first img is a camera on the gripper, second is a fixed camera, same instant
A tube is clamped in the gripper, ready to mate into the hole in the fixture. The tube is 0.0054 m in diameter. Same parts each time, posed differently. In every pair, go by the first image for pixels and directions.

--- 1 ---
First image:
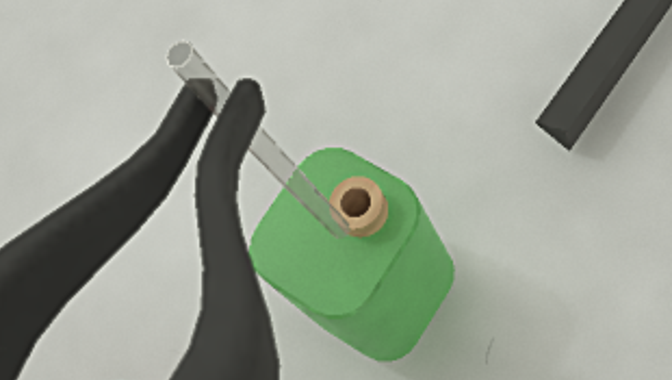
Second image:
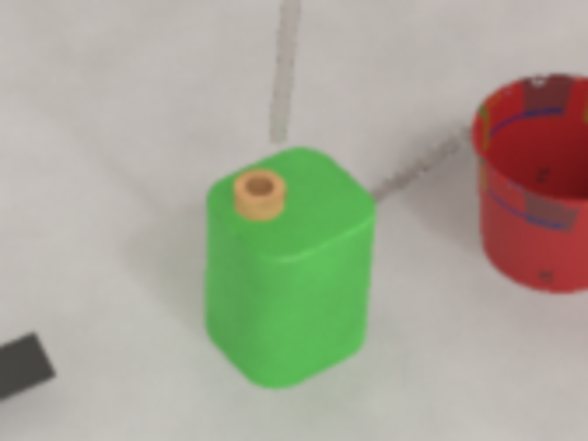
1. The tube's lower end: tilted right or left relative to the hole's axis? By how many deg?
right, 2.5°

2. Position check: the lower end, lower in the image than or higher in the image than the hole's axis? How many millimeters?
lower, 11 mm

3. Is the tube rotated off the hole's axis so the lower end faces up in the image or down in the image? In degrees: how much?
up, 0.8°
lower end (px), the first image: x=340, y=229
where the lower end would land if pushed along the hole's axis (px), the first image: x=351, y=242
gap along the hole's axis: 10 mm

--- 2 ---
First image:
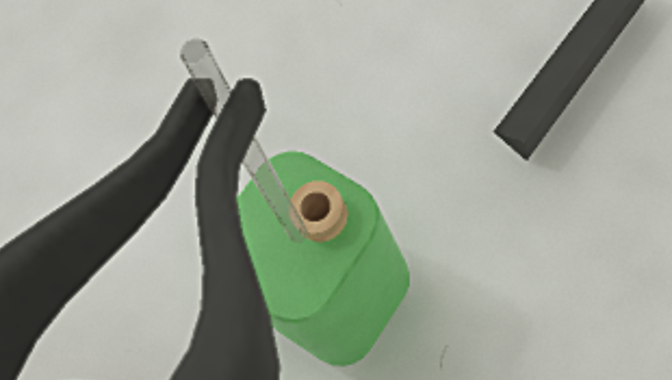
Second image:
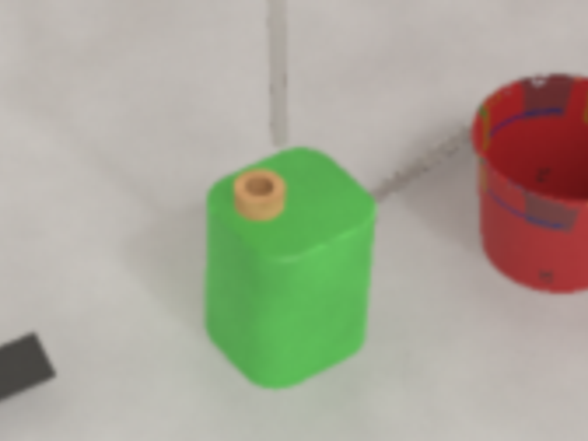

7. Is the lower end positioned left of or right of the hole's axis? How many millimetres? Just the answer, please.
left, 1 mm

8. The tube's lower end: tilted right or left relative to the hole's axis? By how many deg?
left, 3.0°

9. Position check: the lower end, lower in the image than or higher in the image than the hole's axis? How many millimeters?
lower, 11 mm

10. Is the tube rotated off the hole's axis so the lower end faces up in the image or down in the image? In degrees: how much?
0.0°
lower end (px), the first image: x=298, y=233
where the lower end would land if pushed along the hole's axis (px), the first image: x=307, y=245
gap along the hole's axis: 9 mm

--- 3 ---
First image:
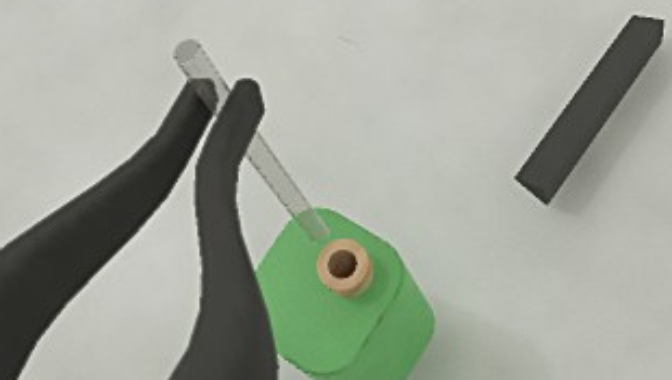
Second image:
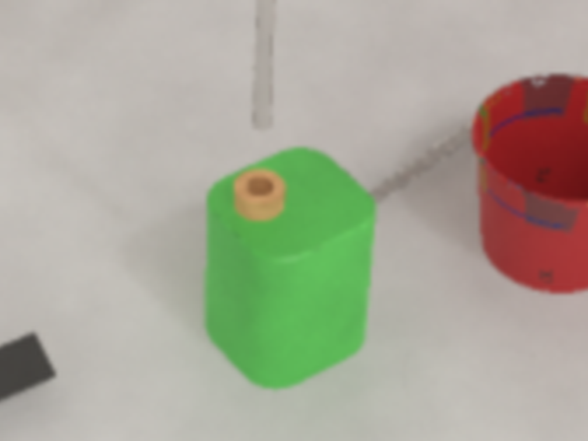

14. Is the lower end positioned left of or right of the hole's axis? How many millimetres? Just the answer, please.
0 mm

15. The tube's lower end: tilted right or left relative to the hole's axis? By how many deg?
0.0°

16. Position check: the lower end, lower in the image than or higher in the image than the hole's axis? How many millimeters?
0 mm

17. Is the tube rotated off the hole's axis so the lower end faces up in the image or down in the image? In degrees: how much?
0.0°
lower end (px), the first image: x=319, y=234
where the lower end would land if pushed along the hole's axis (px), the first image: x=342, y=264
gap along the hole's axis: 24 mm

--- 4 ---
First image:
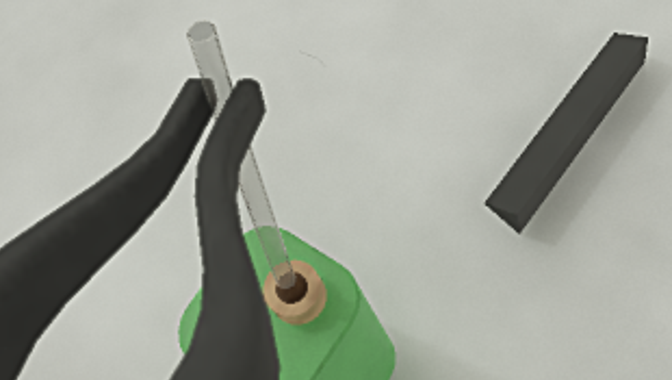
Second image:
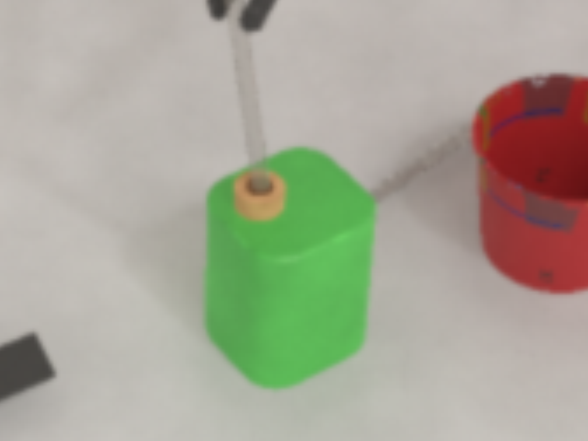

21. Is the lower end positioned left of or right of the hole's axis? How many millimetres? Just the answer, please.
left, 1 mm

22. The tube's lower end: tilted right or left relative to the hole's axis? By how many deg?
left, 3.9°

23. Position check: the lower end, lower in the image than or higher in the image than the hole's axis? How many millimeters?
higher, 1 mm

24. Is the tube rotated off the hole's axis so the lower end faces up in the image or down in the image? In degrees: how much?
down, 7.6°
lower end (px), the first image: x=285, y=279
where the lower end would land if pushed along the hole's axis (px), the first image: x=288, y=282
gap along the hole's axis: 2 mm

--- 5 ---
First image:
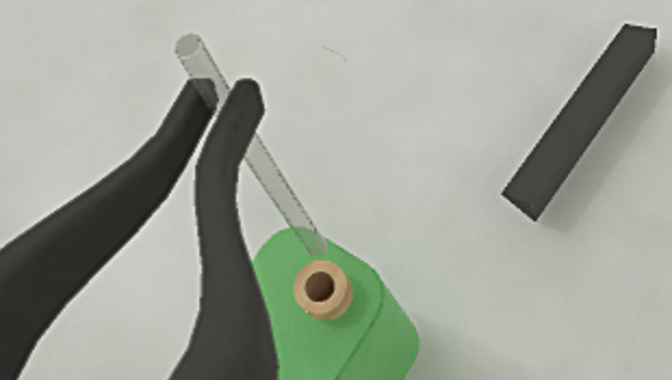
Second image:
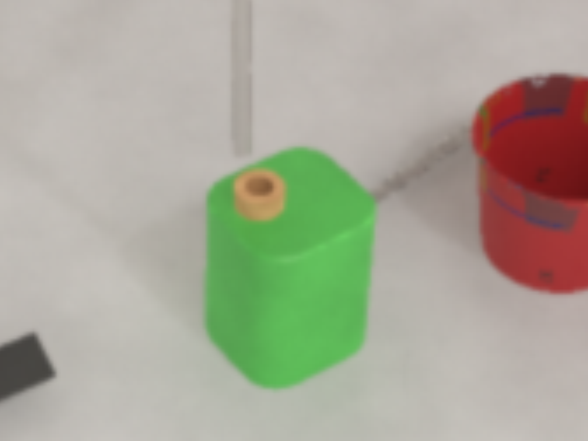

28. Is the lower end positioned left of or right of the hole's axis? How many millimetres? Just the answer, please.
right, 3 mm

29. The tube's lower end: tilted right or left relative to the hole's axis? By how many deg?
0.0°

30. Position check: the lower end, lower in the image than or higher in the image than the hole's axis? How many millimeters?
higher, 5 mm

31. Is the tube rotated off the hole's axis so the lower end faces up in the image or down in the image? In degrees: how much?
down, 3.0°
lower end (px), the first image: x=317, y=247
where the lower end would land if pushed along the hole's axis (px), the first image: x=334, y=268
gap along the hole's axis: 17 mm
